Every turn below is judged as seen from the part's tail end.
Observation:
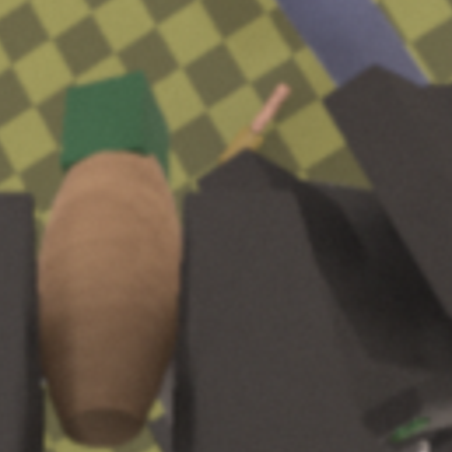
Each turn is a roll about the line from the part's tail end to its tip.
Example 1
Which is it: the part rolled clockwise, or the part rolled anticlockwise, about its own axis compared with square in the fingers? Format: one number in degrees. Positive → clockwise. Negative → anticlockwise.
-20
